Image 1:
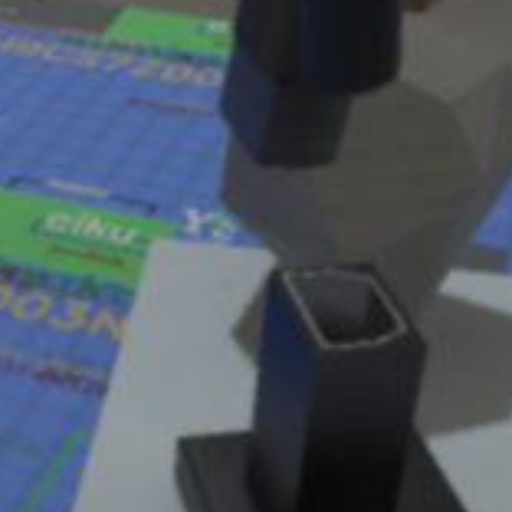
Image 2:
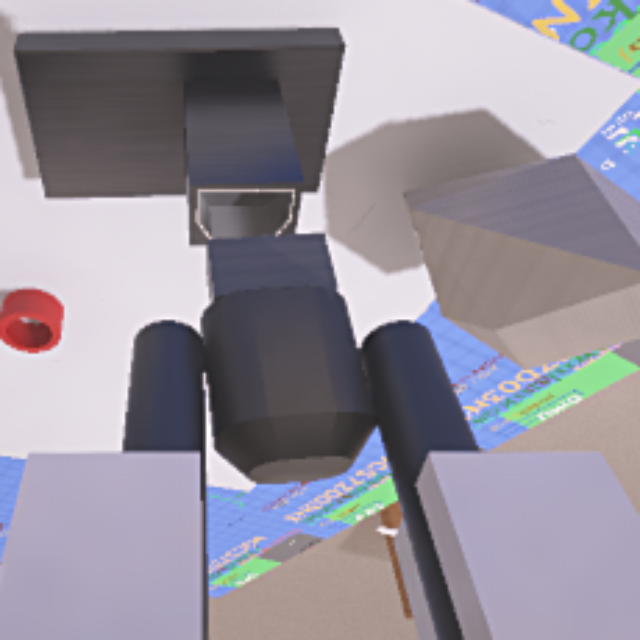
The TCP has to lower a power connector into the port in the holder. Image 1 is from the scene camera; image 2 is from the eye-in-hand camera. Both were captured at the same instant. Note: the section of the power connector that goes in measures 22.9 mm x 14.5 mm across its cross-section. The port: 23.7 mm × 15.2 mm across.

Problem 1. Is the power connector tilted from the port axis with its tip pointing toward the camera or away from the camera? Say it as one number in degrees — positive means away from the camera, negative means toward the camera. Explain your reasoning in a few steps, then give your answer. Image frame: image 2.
If it were straight, the power connector would be seen about 43° from end-on
It's seen about 53° from end-on
Its back end leans 53 - 43 = 10° away from the camera, so its tip points toward the camera
Answer: -10

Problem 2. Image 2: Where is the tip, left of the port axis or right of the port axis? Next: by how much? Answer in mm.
Right, 2.5 mm

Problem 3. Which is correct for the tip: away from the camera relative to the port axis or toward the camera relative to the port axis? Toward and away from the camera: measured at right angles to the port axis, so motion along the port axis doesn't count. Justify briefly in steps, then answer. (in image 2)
Image 2: tip at (261, 258), port at (244, 215)
Image 1: tip at (277, 140), port at (345, 306)
Let g be the gap along the axis, d the offset away from image 2's camera, and s the offset to the right in image 2
s ≈ 2.5 mm
In image 2 it looks 9.0 mm out along the axis: 0.63 g + 0.77 d - 0.01 s = 9.0
In image 1 it looks -14.9 mm across the axis (right is positive): 0.83 d - 0.56 s = -14.9
Solving: g = 34.2 mm, d = -16.3 mm
Answer: Toward

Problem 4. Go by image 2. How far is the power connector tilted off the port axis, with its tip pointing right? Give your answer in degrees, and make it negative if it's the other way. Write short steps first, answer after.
Tip at (261, 258)
30 mm back along its center line: (285, 390)
If it were straight, that would be at (281, 377)
The difference has a component of 2.9 px right
At about 5.76 px/mm, that's 2.9 / 5.76 = 0.5 mm
Its back end leans asin(0.5 / 30) = 1° that way, so its tip points left
Answer: -1
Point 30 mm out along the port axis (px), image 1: (369, 154)
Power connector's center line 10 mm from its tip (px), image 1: (292, 82)
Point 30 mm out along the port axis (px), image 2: (256, 299)
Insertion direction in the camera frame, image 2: [-0.04, -0.76, 0.65]
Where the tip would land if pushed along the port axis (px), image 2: (246, 160)
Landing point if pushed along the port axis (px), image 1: (257, 315)

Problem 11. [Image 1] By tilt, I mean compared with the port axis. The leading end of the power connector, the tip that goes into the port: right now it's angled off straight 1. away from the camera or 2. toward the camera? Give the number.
2
